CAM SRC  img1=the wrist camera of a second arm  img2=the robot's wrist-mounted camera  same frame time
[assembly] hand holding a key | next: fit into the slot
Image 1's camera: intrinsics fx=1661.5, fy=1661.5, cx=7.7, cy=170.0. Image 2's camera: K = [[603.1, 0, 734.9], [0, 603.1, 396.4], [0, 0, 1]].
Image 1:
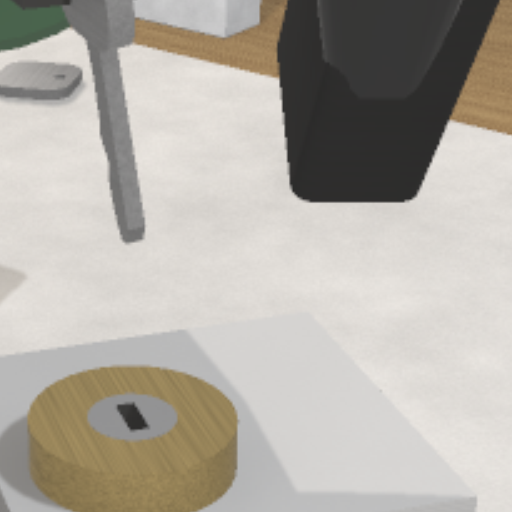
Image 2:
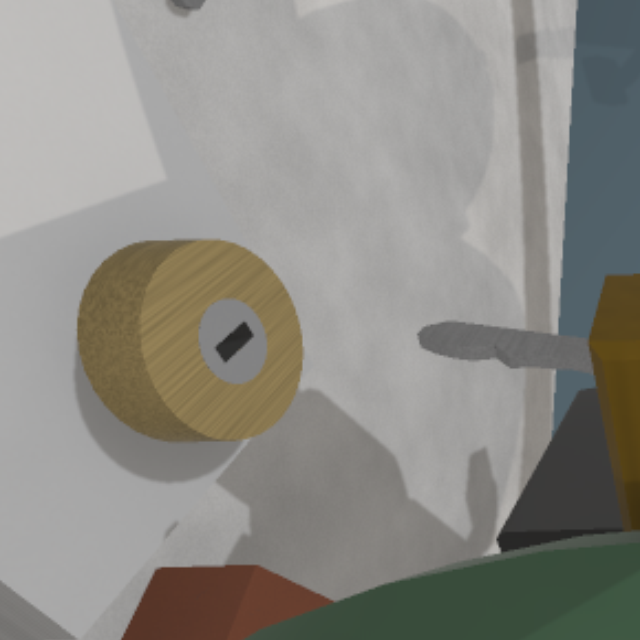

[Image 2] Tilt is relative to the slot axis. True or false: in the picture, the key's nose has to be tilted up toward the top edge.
False
